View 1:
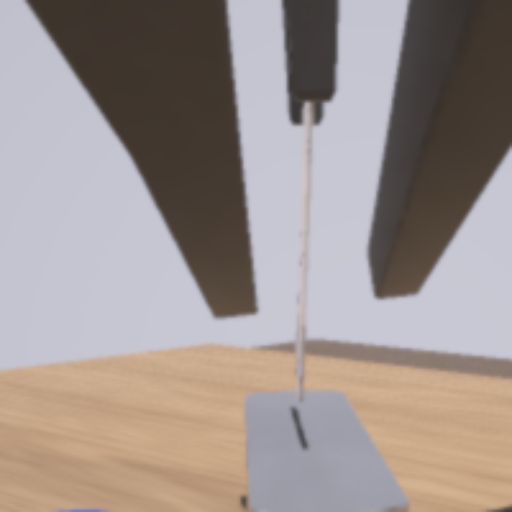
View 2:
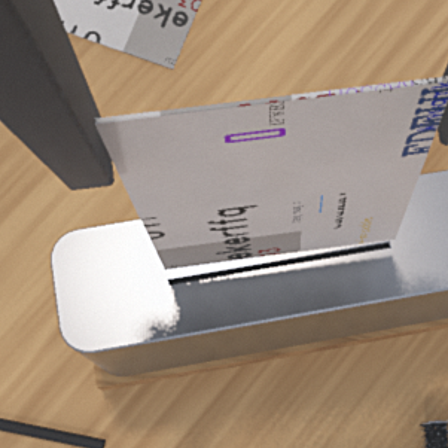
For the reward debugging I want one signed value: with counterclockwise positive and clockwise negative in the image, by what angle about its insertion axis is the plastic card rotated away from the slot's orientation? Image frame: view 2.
-2°
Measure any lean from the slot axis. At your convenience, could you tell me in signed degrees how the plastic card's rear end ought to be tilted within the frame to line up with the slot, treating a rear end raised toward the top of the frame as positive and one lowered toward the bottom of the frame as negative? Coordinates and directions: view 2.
-3°
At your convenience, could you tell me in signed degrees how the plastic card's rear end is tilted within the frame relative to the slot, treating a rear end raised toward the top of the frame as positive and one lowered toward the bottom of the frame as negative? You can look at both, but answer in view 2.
+3°
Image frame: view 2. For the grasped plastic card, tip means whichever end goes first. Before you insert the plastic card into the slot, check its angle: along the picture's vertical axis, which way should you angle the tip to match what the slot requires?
Up
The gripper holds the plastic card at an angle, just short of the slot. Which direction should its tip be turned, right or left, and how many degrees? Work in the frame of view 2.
Left, 2 degrees
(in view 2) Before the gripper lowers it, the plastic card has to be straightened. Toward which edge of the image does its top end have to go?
Right
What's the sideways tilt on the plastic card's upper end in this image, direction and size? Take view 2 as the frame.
Left, 2°
